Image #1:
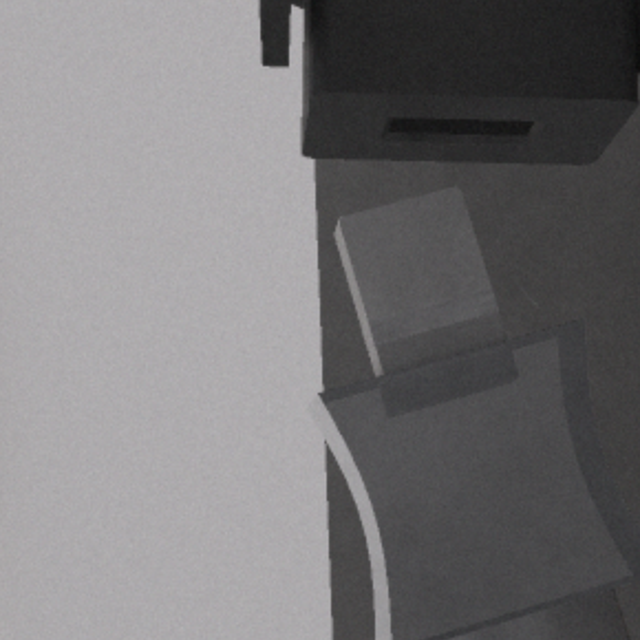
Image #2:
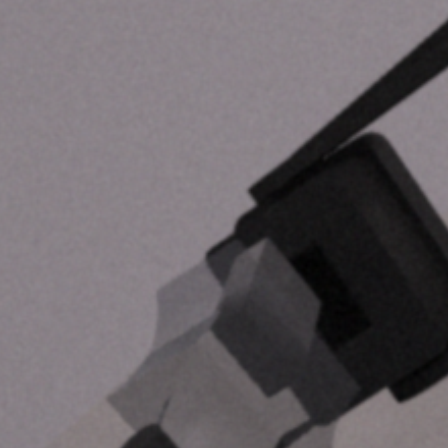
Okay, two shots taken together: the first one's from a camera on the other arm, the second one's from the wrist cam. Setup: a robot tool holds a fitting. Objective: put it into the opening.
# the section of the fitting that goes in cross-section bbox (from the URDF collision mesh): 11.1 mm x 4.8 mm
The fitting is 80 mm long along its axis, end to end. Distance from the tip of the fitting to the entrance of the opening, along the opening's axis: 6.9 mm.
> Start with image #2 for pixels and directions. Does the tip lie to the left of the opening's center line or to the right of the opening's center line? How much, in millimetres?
Left, 3.8 mm

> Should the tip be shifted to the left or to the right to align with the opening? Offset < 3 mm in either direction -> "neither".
Right

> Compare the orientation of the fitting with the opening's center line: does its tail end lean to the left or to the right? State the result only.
Right

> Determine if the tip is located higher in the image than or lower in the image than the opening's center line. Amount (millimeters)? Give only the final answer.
Higher, 4.5 mm

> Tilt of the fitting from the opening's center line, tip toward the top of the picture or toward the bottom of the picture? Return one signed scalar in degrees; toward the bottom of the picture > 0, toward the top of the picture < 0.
-15

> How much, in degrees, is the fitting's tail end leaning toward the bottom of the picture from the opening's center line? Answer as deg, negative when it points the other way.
15
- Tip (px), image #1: [395, 207]
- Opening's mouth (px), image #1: [461, 131]
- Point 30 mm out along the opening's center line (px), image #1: [465, 475]
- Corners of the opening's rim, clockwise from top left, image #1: [393, 119], [538, 123], [526, 142], [387, 138]
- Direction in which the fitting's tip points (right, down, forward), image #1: [-0.28, -0.93, 0.25]
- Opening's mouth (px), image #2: [324, 299]
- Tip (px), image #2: [279, 278]
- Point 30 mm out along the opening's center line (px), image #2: [247, 374]
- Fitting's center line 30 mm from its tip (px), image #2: [234, 420]
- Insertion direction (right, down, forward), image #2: [0.15, -0.07, 0.99]
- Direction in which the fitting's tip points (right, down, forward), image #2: [0.00, -0.32, 0.95]
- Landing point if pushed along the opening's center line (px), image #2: [295, 264]
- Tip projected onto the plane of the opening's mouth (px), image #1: [395, 131]
